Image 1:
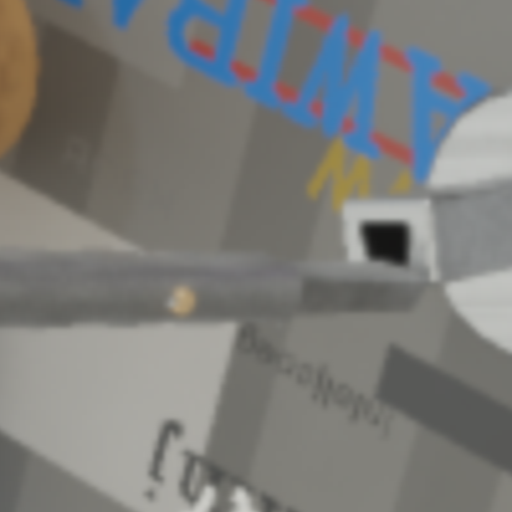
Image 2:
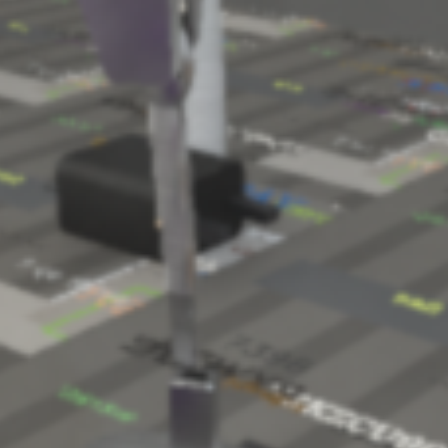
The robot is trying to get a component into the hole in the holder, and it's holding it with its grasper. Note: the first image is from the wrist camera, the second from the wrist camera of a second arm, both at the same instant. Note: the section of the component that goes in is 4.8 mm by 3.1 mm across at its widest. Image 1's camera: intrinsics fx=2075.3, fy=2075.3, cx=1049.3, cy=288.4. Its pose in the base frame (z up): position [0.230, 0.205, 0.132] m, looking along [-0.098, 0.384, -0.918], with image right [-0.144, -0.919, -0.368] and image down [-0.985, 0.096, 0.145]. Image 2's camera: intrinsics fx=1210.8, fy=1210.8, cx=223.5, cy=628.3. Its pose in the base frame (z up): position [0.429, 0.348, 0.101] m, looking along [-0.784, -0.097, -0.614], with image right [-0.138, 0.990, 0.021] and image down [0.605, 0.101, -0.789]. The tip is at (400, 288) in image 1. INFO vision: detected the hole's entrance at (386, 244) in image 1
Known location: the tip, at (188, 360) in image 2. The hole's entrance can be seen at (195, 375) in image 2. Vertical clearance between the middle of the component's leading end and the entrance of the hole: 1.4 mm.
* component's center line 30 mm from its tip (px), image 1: (111, 287)
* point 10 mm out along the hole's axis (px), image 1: (297, 260)
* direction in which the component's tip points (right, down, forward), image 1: [0.33, 0.00, 0.94]
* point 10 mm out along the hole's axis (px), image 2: (195, 325)
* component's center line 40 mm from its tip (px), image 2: (170, 151)
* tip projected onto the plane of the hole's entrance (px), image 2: (188, 366)
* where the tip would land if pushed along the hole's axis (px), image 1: (411, 285)
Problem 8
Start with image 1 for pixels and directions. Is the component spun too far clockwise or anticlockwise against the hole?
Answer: clockwise
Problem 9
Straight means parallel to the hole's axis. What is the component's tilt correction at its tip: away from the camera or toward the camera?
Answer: The tip needs 4° toward the camera.
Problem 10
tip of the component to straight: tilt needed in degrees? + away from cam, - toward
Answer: -4°
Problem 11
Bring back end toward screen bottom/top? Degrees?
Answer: Toward screen bottom, 8°
